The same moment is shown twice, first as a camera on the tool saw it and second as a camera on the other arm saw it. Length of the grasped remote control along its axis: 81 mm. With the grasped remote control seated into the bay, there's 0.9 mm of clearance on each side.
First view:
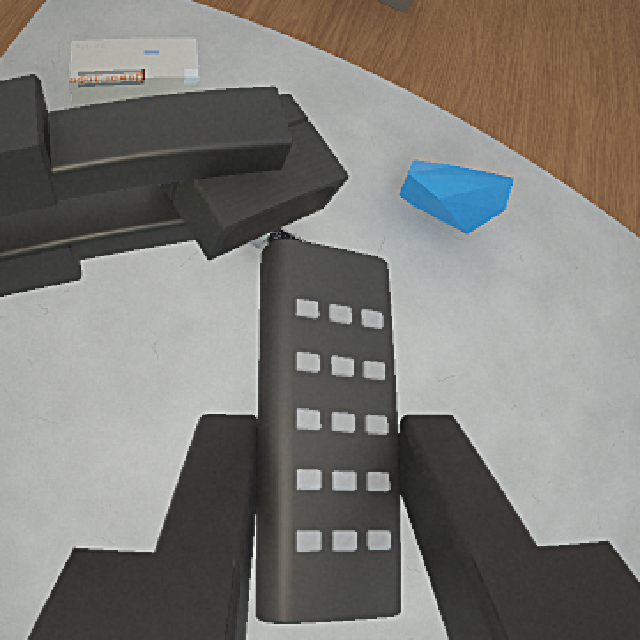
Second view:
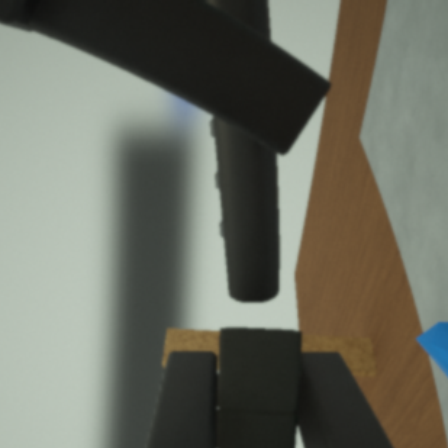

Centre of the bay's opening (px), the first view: (279, 217)
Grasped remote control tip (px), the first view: (325, 258)
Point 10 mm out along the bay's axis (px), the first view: (301, 250)
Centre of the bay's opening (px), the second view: (261, 328)
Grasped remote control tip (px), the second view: (256, 273)
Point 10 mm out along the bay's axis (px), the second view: (262, 290)
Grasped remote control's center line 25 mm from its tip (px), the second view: (251, 183)
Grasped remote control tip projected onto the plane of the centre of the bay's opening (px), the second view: (254, 328)
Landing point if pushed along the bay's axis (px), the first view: (293, 208)

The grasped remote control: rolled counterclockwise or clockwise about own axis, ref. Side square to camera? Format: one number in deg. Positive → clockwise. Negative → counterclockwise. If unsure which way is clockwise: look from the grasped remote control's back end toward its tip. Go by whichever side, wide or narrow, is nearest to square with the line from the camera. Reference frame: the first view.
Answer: 25

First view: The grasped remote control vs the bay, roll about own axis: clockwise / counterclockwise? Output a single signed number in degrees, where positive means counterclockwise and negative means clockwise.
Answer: -3

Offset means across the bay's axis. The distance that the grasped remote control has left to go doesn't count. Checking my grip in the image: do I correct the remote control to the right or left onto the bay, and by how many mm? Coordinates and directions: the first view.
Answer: Left, 4.0 mm

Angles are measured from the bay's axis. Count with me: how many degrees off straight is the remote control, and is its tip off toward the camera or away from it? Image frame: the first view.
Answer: 23 degrees, away from the camera.

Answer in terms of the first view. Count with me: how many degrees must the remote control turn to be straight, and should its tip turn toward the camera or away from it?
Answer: 23 degrees, toward the camera.

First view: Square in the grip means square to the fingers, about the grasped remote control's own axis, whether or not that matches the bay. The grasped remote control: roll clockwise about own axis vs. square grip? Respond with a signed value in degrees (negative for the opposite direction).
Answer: 20

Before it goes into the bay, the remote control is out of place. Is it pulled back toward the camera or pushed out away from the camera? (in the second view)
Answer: Pushed out

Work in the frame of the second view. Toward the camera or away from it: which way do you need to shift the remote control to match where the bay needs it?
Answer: Toward

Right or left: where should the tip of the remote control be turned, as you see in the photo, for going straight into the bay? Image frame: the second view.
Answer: left

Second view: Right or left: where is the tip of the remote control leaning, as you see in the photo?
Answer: right
